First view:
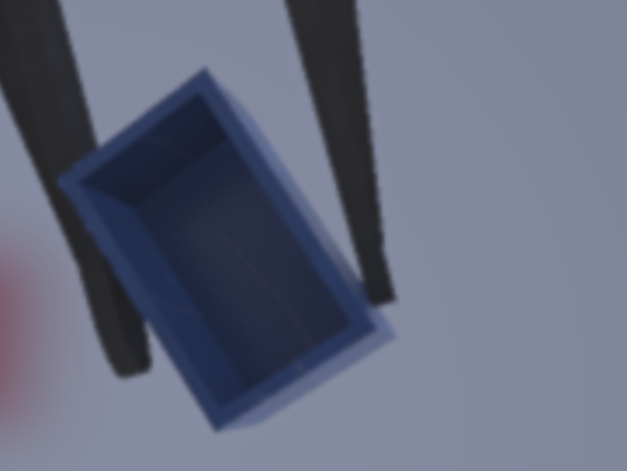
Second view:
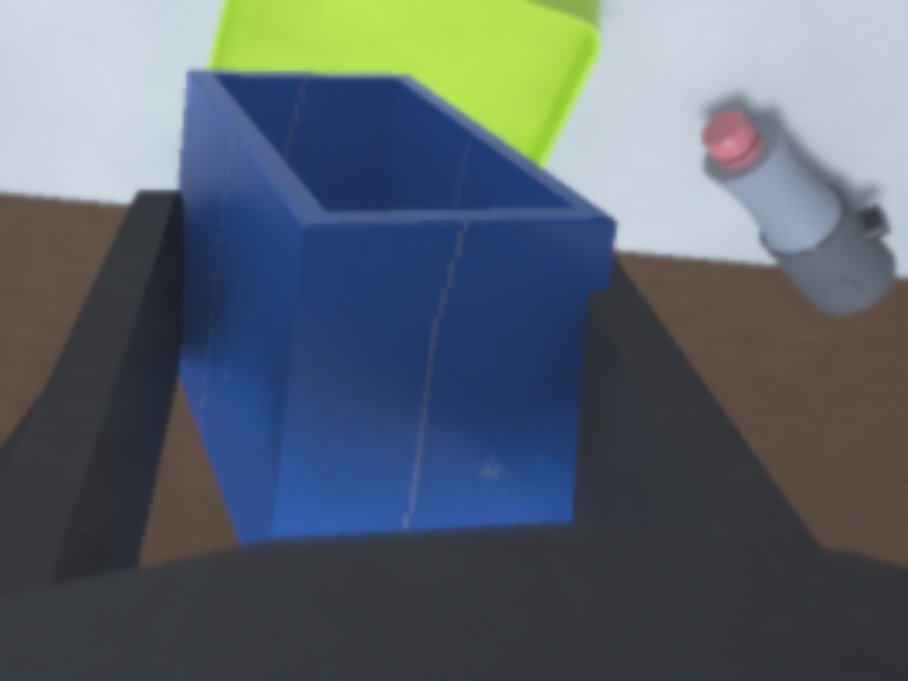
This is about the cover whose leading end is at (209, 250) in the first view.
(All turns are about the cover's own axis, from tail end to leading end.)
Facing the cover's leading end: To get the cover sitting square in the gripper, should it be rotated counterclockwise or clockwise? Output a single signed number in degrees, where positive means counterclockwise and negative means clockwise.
-17
